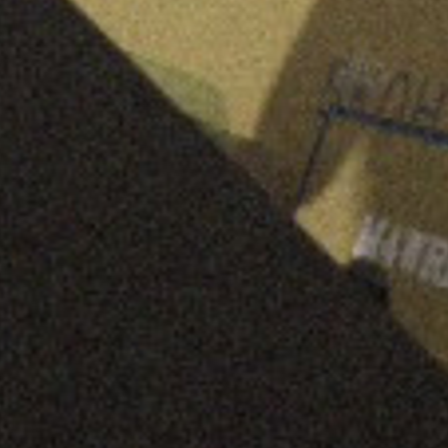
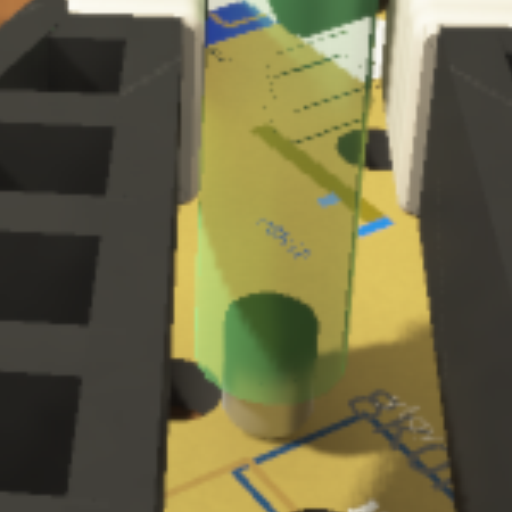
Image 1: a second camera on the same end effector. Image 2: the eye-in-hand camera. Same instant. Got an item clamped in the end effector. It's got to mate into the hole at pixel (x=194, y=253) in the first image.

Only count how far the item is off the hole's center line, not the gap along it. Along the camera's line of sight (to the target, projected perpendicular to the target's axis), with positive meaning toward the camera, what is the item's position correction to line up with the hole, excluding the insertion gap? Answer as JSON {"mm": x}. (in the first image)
{"mm": -6}
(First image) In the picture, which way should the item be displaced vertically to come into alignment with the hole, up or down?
Down
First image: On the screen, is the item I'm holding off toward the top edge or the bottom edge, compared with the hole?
top
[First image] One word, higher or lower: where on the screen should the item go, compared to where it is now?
lower
